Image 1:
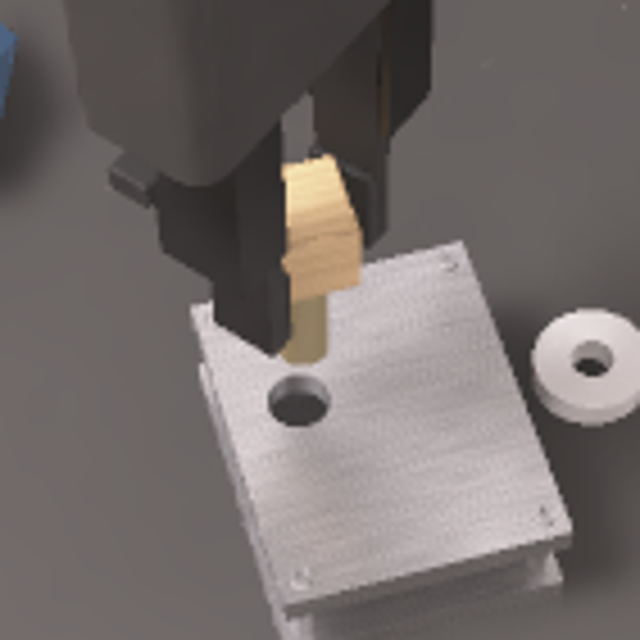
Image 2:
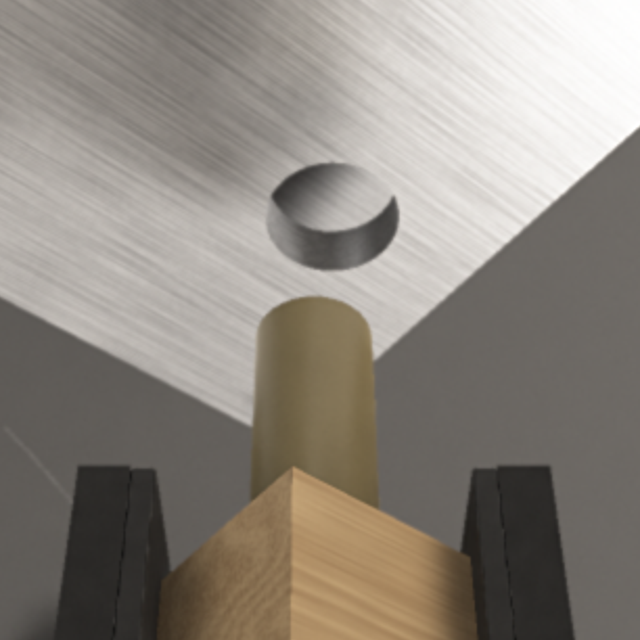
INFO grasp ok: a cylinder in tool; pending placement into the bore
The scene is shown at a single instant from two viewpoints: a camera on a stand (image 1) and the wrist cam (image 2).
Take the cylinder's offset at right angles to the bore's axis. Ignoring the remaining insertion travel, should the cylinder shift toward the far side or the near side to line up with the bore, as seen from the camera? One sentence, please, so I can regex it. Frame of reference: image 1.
It should shift toward the near side.
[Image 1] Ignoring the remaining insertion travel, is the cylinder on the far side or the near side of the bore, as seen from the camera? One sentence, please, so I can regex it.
It is on the far side.
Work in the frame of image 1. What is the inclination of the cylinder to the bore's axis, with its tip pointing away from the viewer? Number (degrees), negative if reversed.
0
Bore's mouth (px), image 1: (298, 400)
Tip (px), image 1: (302, 344)
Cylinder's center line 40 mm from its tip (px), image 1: (299, 232)
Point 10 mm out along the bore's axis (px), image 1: (297, 376)
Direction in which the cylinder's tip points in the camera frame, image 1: [0.02, 0.37, 0.93]
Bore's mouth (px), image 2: (332, 219)
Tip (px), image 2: (313, 340)
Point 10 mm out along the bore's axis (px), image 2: (333, 276)
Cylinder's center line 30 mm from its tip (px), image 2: (314, 562)
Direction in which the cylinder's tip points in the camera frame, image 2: [0.00, -0.80, 0.60]
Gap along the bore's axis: 20.6 mm
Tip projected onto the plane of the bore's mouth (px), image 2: (313, 217)
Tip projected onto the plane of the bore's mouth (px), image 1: (304, 395)
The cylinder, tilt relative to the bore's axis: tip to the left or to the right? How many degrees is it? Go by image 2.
0°
